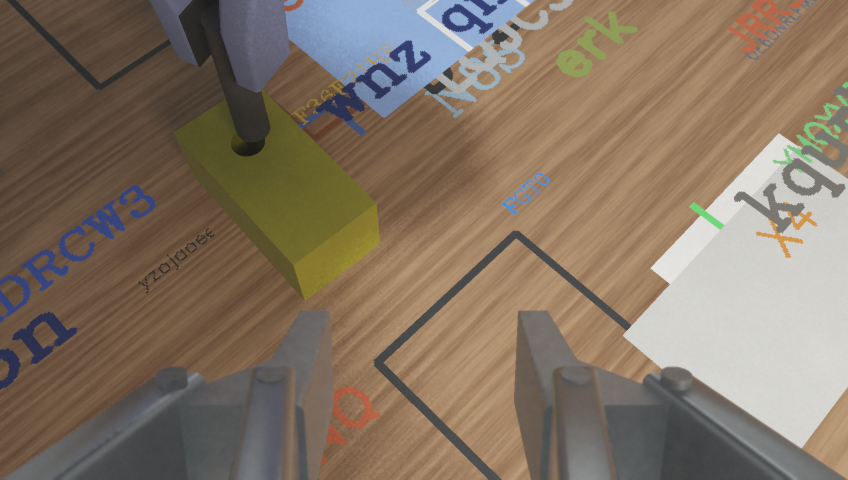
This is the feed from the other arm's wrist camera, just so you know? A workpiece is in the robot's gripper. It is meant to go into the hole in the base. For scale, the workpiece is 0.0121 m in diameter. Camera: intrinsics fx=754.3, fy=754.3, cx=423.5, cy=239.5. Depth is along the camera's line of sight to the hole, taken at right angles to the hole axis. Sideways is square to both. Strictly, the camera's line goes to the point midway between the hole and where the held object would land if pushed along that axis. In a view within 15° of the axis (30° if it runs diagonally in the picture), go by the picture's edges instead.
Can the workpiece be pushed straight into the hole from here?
No. Shift the workpiece 3 mm left and 3 mm toward the camera. Then push it straight in.

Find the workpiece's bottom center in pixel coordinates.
(253, 128)

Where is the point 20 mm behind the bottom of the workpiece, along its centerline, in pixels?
(242, 92)

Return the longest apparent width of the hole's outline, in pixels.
35 px

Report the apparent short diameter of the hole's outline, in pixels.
28 px

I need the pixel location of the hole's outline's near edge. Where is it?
(252, 155)

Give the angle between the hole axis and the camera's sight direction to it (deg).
37°

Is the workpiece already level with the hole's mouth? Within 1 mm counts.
No

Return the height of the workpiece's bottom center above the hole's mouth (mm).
3 mm

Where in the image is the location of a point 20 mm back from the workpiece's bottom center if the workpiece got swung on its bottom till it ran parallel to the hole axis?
(242, 92)

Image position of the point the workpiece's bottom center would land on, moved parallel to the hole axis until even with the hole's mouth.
(254, 133)
